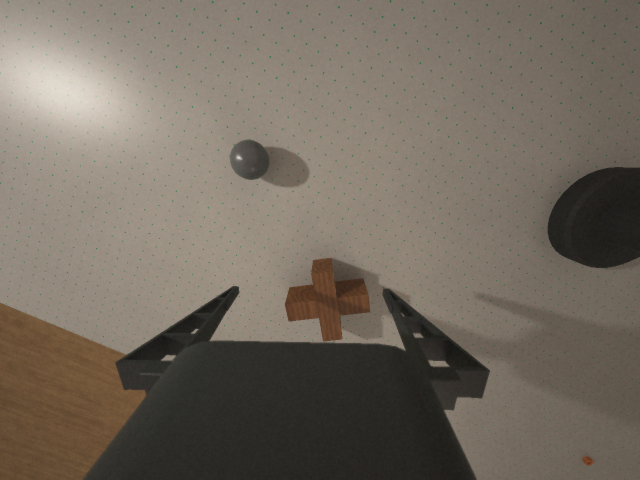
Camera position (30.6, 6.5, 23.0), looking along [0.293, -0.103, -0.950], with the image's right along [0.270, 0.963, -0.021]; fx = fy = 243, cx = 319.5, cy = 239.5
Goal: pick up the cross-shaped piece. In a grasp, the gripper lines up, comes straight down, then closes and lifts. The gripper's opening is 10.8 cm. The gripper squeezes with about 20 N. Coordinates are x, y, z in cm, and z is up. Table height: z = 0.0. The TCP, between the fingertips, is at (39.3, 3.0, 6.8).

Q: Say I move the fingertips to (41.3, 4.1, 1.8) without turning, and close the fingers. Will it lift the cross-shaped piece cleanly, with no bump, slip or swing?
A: Yes.

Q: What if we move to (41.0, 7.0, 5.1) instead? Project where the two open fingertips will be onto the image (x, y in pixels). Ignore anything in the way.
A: (299, 286) and (430, 288)

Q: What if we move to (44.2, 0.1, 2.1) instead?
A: (247, 314) and (354, 316)

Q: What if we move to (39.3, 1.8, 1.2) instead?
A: (248, 263) and (358, 264)

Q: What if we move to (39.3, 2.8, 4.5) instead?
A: (246, 276) and (374, 278)

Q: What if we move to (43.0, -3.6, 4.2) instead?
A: (198, 325) and (314, 328)

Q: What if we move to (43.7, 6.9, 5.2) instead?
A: (307, 313) and (435, 315)

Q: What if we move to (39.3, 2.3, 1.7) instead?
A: (251, 264) and (363, 265)

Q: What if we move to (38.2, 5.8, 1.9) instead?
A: (281, 245) and (399, 246)
